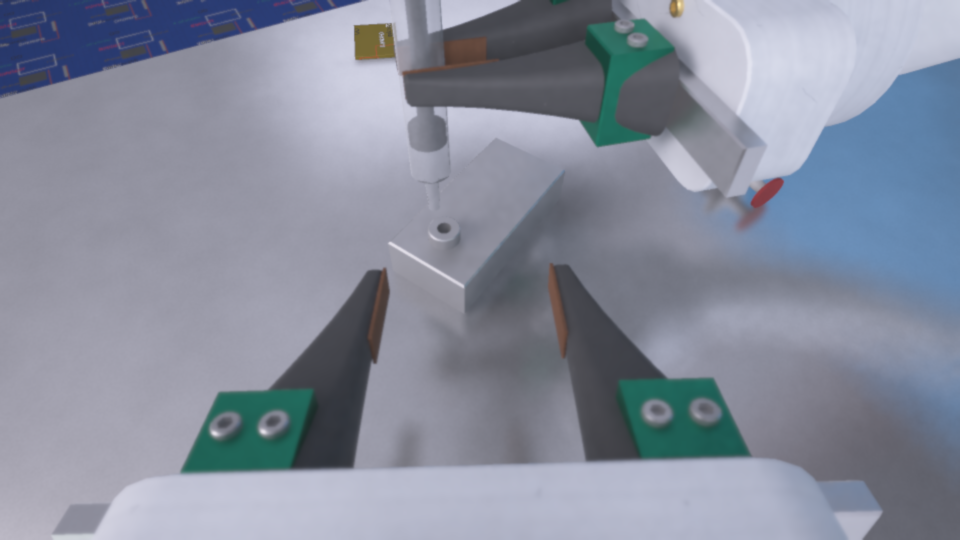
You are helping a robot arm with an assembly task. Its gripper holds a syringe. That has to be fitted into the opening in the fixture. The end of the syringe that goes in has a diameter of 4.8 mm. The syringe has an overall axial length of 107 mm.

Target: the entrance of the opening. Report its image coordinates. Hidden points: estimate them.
x=444, y=228
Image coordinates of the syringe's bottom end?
x=434, y=207
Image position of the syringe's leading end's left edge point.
x=429, y=207
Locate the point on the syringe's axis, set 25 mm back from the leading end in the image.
x=428, y=148
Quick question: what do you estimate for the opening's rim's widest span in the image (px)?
14
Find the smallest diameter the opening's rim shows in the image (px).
11
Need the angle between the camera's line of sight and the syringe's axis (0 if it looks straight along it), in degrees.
49
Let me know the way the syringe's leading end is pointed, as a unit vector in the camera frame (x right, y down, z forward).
[0.01, 0.67, 0.74]
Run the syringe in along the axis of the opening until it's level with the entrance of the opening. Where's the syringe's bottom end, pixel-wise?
x=435, y=224
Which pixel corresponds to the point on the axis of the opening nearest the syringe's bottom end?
x=443, y=211
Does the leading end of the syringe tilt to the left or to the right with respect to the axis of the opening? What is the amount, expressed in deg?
1 deg right
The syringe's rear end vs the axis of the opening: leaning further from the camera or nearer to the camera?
Further
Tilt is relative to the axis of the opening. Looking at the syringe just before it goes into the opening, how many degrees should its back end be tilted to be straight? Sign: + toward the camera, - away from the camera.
+6°
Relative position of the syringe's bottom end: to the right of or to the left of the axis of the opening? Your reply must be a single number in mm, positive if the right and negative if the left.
-3.1
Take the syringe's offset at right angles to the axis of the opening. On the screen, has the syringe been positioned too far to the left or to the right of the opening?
It has been positioned too far to the left.
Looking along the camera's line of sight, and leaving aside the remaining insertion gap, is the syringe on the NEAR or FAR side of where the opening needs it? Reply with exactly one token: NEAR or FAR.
FAR
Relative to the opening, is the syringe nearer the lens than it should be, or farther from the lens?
Farther
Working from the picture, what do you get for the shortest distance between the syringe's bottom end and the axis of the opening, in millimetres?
3.7
